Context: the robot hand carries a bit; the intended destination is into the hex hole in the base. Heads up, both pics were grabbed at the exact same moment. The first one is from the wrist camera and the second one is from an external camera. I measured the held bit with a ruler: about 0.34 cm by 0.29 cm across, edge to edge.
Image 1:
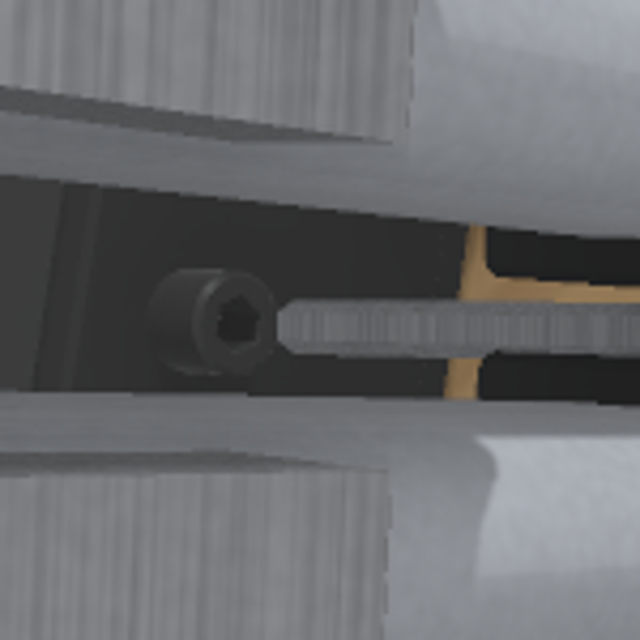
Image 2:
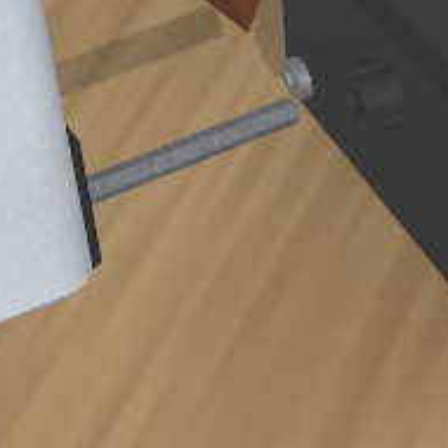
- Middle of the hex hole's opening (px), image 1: (239, 324)
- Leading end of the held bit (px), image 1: (293, 327)
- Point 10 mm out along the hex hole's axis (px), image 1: (344, 331)
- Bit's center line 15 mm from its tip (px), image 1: (465, 329)
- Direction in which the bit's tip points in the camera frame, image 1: [-0.82, -0.05, 0.57]
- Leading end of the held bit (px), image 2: (294, 109)
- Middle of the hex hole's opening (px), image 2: (355, 103)
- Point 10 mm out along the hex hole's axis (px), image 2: (281, 130)
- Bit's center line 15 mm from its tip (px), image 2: (181, 153)
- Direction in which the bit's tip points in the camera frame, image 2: [0.84, -0.36, 0.41]
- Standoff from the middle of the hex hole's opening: 8.0 mm
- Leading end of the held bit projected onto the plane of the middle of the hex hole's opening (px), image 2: (353, 87)
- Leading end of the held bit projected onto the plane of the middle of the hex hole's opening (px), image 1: (209, 321)
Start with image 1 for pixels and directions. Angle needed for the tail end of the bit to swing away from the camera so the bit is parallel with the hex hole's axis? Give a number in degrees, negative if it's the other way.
-0.3
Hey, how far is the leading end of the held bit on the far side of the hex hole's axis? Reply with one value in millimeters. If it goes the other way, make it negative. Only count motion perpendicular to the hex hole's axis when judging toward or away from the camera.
-2.4
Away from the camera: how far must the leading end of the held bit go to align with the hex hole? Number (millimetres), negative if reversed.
2.4
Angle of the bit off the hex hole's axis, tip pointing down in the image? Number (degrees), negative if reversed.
2.1
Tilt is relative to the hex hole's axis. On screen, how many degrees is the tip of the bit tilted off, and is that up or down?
2.1°, down
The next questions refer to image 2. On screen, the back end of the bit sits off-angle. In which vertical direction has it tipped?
Down
